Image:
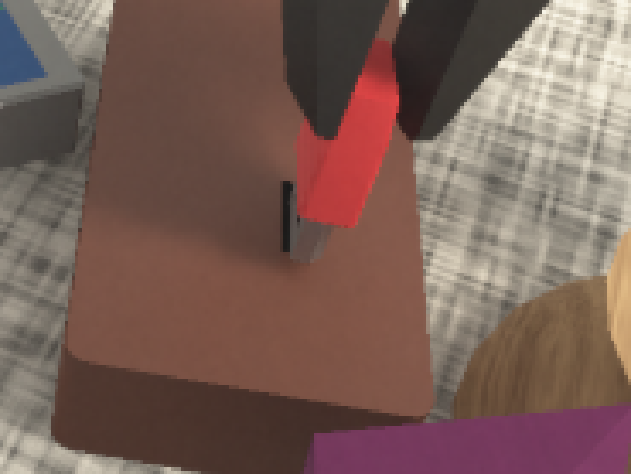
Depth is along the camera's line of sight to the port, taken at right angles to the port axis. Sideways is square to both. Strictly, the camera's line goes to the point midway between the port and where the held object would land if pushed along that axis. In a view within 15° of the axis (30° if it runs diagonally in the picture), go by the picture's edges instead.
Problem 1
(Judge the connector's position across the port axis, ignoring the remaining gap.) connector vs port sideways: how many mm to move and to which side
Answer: 1.5 mm, left
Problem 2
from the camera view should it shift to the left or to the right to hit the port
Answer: to the left
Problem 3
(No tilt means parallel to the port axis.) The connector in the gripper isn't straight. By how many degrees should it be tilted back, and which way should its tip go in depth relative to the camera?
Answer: 10.0°, tip away from the camera
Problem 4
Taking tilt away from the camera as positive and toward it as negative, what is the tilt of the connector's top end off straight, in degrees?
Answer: +10.0°
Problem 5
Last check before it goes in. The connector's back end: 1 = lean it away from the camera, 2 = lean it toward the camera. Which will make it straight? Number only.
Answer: 2
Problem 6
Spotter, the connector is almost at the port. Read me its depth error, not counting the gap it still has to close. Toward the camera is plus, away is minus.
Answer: +4.0 mm
